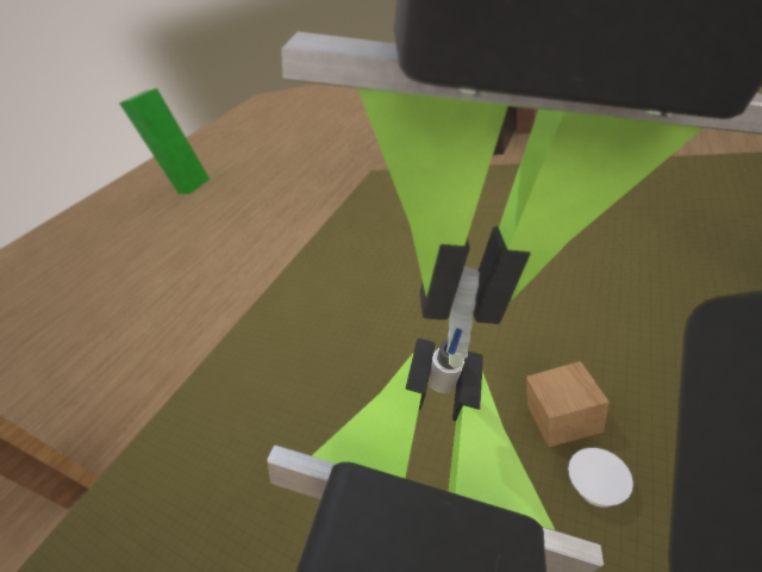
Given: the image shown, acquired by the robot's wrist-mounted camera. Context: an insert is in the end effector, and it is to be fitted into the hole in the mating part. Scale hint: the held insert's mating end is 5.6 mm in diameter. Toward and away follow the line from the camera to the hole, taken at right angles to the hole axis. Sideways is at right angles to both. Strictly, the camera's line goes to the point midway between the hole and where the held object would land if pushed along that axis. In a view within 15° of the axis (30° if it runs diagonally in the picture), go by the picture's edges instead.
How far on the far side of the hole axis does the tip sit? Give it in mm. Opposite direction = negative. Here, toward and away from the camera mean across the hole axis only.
-8

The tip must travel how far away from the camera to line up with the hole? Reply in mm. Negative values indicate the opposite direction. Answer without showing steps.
+8

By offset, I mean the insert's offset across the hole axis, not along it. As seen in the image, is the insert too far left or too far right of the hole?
Too far right

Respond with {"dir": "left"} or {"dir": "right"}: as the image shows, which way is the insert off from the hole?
{"dir": "right"}

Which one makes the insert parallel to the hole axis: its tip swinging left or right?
Left

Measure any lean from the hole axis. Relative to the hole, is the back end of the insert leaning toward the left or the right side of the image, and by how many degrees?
Toward the left side, 8 degrees

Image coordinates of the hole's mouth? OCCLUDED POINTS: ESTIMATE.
x=452, y=349

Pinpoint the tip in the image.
x=456, y=362

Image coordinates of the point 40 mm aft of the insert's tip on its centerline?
x=465, y=286

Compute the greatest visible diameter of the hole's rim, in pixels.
16 px

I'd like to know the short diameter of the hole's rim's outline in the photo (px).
13 px

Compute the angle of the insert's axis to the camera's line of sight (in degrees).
36°

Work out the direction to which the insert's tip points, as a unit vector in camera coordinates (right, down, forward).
[0.06, 0.72, 0.69]

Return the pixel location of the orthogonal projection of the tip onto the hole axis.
x=454, y=343

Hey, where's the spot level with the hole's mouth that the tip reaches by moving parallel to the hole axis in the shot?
x=453, y=368
